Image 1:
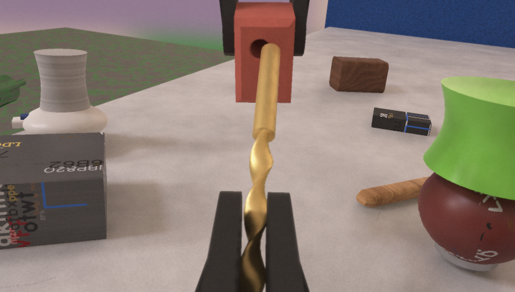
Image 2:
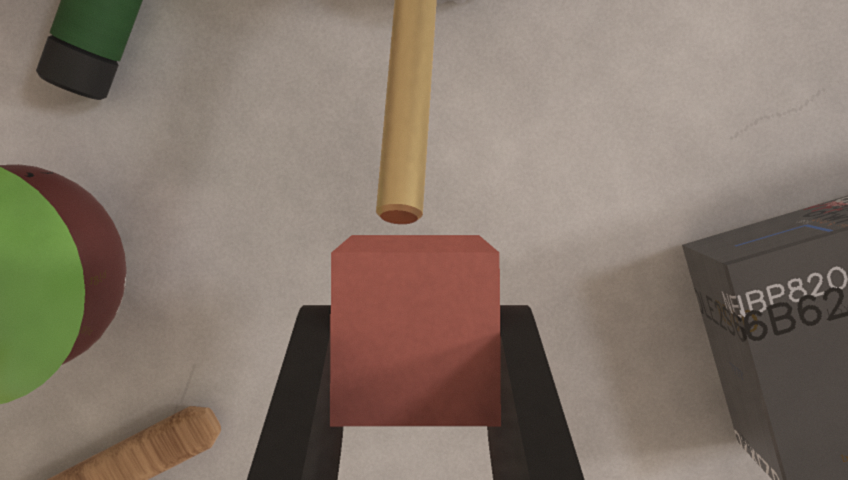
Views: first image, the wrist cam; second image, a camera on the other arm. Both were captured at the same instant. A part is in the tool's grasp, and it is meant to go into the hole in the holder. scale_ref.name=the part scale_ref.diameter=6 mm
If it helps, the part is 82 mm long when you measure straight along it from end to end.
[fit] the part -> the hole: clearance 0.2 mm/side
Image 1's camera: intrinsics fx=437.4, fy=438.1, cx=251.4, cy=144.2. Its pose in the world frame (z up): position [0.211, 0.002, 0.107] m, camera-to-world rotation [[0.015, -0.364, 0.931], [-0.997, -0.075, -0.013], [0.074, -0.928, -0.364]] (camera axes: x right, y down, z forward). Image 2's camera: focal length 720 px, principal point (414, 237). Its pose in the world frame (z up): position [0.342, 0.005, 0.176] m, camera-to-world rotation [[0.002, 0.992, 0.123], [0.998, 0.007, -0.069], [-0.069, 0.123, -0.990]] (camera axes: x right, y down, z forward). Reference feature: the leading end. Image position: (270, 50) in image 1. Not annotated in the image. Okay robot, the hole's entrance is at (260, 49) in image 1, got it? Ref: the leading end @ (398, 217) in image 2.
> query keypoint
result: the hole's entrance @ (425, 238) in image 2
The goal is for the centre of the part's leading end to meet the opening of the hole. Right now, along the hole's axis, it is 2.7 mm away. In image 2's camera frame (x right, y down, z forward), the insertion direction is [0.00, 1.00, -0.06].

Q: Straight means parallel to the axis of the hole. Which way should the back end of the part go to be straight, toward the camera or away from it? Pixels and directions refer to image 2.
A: Toward the camera, by 17°.
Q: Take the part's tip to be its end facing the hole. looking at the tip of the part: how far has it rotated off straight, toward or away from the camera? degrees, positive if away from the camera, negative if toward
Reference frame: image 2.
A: -17°
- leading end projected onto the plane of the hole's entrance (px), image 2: (398, 238)
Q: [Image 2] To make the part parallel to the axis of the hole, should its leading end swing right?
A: yes
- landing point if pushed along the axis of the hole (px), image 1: (270, 47)
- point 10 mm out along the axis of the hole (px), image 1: (260, 60)
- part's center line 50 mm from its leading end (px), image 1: (260, 176)
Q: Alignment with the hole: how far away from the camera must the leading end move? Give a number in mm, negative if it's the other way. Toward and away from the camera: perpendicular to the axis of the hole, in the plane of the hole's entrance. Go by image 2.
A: +0.7
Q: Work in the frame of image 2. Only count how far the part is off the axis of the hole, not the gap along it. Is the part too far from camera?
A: No
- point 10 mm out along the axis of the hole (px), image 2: (425, 161)
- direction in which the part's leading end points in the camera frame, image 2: [-0.06, 0.94, -0.35]
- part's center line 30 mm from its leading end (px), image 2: (413, 21)
